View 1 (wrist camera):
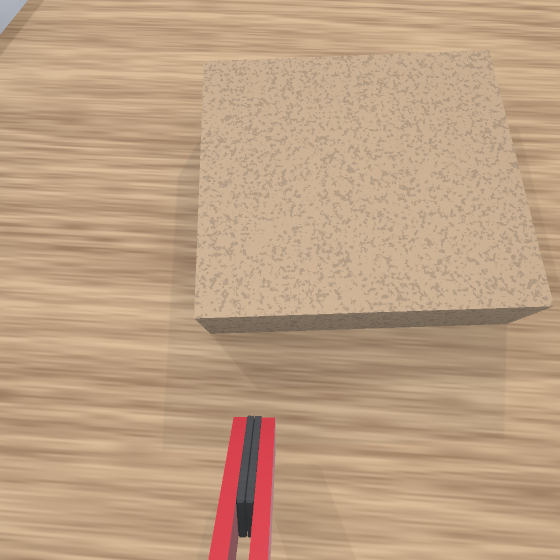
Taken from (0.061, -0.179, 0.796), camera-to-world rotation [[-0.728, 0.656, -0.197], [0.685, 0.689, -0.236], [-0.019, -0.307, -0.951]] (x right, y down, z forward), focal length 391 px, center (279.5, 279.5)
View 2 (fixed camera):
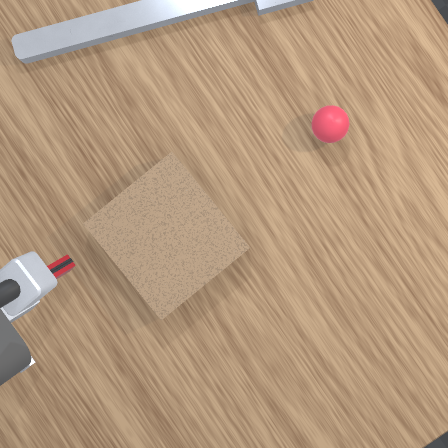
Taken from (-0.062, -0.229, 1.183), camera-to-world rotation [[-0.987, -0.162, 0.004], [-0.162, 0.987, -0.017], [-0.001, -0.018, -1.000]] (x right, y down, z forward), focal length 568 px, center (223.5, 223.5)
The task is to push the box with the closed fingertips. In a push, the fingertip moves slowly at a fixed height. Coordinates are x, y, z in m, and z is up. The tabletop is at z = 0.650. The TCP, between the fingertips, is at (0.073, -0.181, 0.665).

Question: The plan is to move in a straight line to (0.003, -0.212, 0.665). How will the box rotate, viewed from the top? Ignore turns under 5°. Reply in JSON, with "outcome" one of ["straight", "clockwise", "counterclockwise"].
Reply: {"outcome": "straight"}

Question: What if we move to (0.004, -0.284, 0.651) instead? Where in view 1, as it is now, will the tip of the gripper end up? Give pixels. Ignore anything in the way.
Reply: (217, 133)
